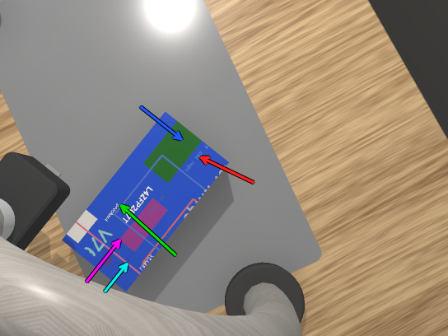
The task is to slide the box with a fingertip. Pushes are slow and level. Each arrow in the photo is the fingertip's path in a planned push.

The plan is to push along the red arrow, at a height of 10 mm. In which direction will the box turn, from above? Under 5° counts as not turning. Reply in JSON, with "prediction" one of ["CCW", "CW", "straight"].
{"prediction": "CCW"}
